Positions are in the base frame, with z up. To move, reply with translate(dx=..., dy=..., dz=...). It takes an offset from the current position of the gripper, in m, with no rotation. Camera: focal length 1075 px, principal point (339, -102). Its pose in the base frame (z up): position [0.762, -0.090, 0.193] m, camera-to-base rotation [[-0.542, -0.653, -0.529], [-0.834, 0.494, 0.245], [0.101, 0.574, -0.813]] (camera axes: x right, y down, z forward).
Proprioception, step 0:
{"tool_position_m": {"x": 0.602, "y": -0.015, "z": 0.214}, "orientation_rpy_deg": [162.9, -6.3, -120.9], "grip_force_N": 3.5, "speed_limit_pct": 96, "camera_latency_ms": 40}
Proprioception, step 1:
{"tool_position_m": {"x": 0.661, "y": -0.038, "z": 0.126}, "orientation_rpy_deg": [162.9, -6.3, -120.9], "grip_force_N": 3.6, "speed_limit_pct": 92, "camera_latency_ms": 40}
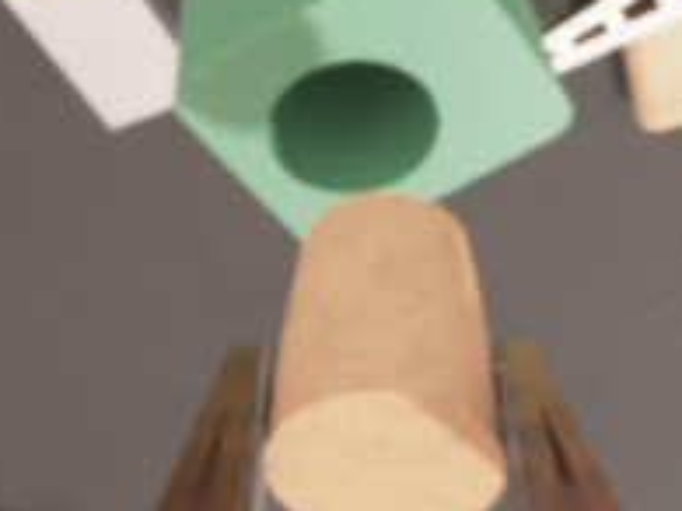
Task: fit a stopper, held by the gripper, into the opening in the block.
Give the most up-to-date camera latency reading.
40 ms
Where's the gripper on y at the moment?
-0.038
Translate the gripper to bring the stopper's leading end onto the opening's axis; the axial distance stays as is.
translate(dx=0.007, dy=-0.001, dz=-0.001)
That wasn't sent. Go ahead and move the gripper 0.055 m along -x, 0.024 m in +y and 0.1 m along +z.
translate(dx=-0.055, dy=0.024, dz=0.100)
